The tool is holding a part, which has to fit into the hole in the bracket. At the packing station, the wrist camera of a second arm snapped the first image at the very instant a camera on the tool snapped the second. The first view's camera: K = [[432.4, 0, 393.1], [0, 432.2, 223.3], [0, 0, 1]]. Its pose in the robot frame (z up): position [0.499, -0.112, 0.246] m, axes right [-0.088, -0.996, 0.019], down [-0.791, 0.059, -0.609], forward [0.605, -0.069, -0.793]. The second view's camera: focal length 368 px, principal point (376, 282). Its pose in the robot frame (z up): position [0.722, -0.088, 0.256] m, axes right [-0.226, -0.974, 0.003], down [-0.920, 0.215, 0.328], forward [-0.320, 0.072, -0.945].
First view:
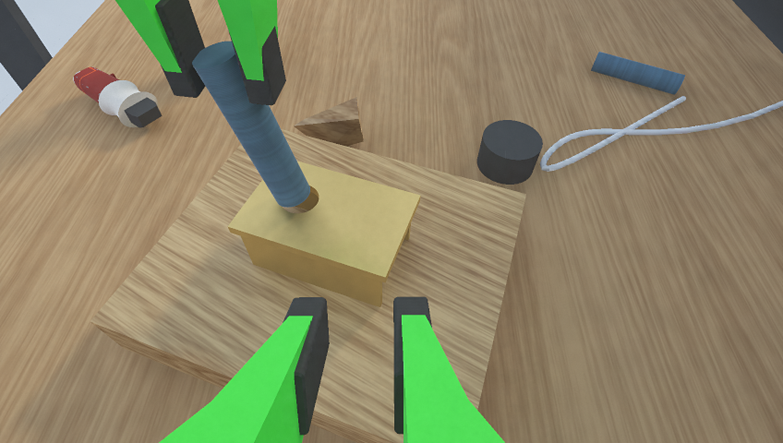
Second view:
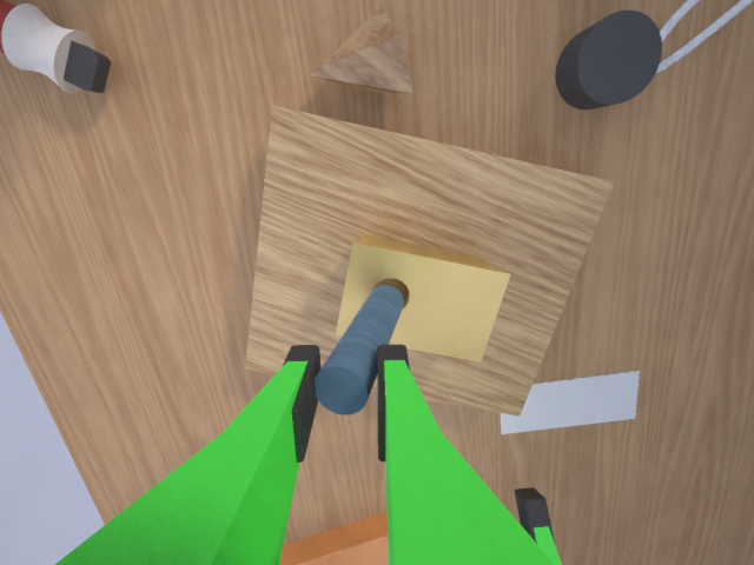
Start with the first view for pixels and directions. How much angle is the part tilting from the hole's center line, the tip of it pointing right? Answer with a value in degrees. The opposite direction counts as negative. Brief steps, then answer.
Tip at (293, 193)
50 mm back along its center line: (249, 115)
If it were straight, that would be at (273, 115)
The difference has a component of 23.8 px left
At about 2.41 px/mm, that's 23.8 / 2.41 = 9.9 mm
Its rear end leans asin(9.9 / 50) = 11° that way, so its tip points right
Answer: 11
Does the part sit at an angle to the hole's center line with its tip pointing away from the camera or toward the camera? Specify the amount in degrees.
Toward, 5°
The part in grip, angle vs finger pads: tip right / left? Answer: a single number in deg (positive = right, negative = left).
12
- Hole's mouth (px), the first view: (299, 198)
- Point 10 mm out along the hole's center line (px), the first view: (296, 185)
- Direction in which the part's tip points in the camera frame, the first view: [0.20, 0.62, 0.76]
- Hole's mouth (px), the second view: (390, 296)
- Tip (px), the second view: (386, 301)
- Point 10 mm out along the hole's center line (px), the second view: (391, 303)
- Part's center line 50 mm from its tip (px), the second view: (362, 348)
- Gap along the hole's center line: 4.7 mm
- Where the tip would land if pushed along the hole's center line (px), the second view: (386, 298)
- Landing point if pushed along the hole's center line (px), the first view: (294, 199)
